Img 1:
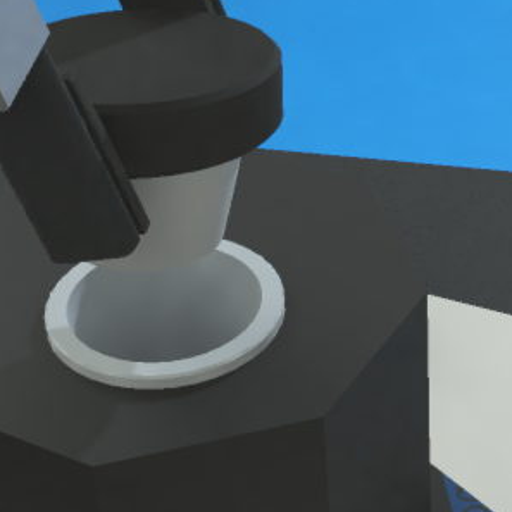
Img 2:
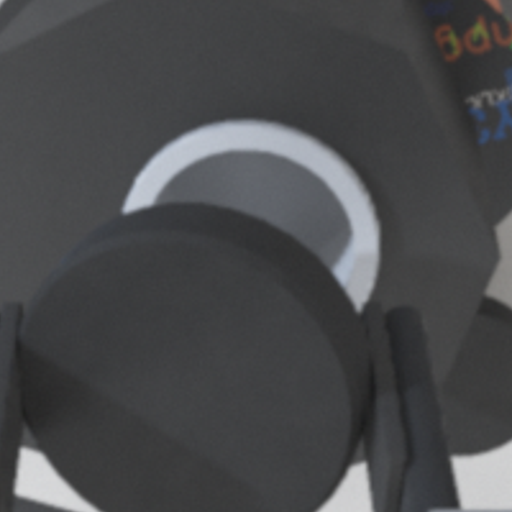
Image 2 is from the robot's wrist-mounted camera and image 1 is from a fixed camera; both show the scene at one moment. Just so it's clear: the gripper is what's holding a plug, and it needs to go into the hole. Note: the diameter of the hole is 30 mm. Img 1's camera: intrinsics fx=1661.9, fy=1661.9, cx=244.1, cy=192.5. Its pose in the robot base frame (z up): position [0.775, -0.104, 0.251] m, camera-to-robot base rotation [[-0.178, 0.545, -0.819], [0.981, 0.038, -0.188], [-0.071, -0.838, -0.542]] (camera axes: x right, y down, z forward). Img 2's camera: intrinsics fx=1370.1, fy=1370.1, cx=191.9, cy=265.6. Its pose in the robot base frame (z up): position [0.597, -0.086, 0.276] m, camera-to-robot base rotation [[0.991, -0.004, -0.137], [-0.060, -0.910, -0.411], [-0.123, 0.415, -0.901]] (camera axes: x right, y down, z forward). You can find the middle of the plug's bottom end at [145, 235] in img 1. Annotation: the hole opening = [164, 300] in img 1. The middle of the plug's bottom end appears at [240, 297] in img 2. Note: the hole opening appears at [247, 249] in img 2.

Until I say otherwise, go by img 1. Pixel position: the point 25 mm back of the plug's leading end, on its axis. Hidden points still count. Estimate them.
[136, 77]
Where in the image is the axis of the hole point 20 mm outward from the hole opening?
[150, 190]
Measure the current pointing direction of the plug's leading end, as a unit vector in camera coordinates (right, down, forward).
[0.03, 0.91, 0.42]
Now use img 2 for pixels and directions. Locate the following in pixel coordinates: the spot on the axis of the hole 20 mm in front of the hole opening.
[234, 313]
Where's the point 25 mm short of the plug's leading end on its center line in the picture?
[188, 386]
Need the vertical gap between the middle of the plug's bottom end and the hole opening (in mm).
11.9 mm
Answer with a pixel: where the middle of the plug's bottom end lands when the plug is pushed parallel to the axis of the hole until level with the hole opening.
[247, 260]
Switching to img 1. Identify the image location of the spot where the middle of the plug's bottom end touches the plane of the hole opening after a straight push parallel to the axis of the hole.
[153, 299]
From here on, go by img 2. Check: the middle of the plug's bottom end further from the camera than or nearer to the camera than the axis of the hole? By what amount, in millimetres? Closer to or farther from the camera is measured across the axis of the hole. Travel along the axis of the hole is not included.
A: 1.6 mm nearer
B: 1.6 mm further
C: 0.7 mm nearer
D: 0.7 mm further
B
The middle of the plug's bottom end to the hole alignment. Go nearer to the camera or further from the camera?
nearer
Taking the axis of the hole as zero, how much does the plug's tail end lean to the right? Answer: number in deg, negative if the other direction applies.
-8.6
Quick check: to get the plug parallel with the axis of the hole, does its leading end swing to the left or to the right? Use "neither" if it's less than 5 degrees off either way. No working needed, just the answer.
left
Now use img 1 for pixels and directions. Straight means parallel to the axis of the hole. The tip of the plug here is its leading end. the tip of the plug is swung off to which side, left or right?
left
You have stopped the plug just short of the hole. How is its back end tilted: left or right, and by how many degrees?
Right, 3.4°
